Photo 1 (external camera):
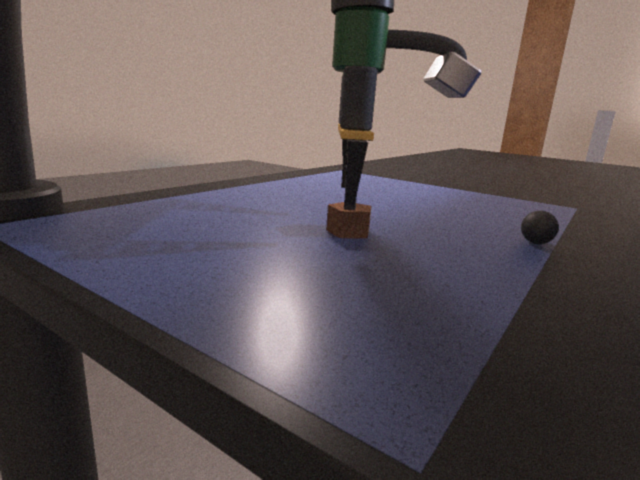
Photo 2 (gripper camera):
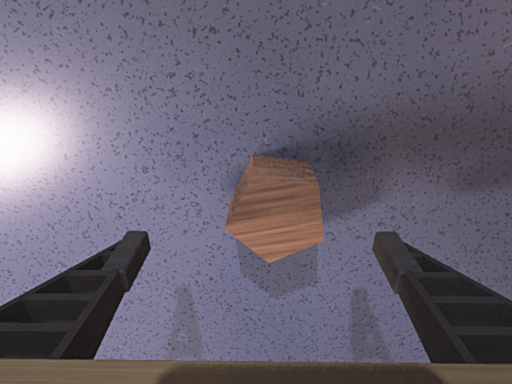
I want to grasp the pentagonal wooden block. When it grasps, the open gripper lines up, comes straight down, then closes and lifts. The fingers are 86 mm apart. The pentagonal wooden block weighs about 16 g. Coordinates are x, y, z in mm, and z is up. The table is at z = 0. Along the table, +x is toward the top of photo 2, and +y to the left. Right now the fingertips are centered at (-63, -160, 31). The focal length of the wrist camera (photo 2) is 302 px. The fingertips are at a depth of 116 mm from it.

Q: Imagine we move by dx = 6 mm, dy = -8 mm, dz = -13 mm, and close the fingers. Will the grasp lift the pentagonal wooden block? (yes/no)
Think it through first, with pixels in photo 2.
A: Open fingertips: (177, 211) and (385, 211)
Their height above the table: 19 mm
Way in: clear.
The fingers overlap it by 5 mm from their tips.
Width at the pads: 38 mm
Once gripped, the pads press on it about 20° from head-on.
Weight: about 16 g
Center of mass: (276, 206), 2 mm horizontally from the middle of where it's gripped
The pads can hold that.
Answer: yes
